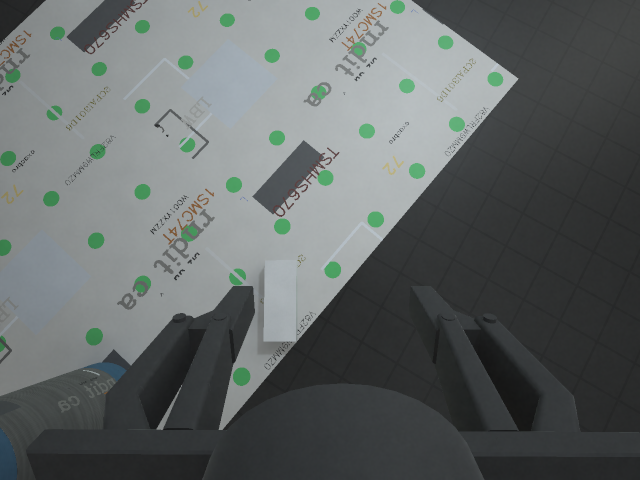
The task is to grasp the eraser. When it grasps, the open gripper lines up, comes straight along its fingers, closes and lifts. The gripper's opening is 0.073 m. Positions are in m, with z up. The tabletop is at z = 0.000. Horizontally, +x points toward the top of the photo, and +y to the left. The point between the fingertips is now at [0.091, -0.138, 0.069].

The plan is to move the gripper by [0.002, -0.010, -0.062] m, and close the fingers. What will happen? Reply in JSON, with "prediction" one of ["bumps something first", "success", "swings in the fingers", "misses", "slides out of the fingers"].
{"prediction": "bumps something first"}

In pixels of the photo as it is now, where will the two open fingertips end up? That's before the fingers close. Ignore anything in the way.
[288, 292] and [399, 292]

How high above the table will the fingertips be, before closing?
0.007 m
